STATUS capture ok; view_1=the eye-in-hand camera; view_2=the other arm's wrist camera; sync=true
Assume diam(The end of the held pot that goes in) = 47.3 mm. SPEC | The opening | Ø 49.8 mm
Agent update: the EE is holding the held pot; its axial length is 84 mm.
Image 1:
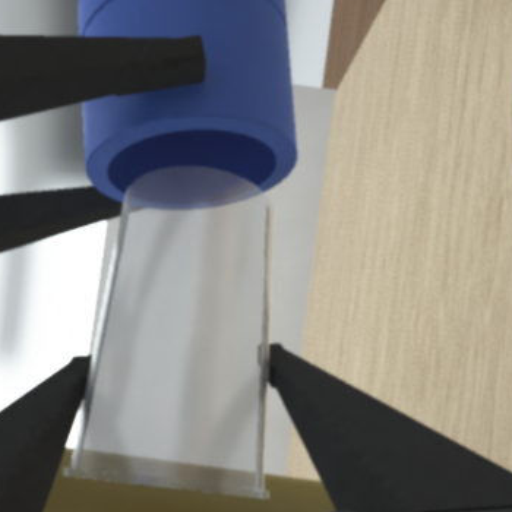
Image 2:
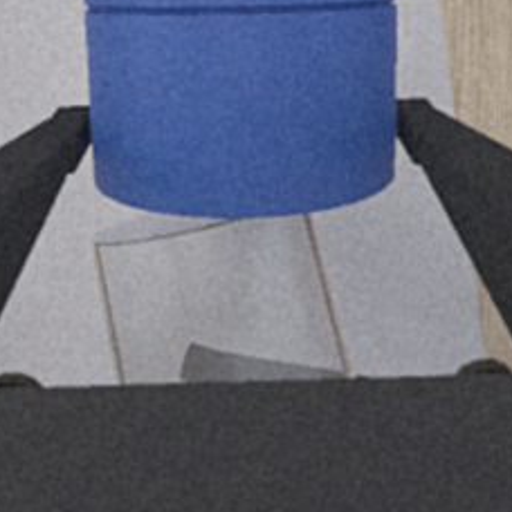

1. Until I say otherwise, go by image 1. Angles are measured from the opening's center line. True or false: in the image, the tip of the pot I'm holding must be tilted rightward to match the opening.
False
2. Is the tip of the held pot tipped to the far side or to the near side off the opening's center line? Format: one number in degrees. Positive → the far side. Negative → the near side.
+12
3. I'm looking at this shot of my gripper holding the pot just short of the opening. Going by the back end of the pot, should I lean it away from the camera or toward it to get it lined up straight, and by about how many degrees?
Away from the camera, 12°
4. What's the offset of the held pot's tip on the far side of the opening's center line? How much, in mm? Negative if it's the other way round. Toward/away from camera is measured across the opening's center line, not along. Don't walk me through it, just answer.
+10.2
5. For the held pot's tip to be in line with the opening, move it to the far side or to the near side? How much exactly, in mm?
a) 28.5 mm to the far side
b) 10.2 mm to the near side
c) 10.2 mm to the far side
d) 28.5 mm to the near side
b
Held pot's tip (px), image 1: (198, 213)
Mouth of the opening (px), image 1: (191, 173)
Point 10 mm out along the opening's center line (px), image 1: (193, 206)
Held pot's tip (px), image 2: (198, 211)
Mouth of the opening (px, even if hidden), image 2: (245, 172)
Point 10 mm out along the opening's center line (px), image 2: (246, 218)
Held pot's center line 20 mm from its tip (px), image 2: (219, 302)
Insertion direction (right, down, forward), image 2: [-0.02, -0.98, -0.17]
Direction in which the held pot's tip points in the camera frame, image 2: [-0.22, -0.98, 0.00]
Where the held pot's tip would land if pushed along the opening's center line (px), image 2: (197, 171)
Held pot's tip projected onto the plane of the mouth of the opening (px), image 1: (196, 186)
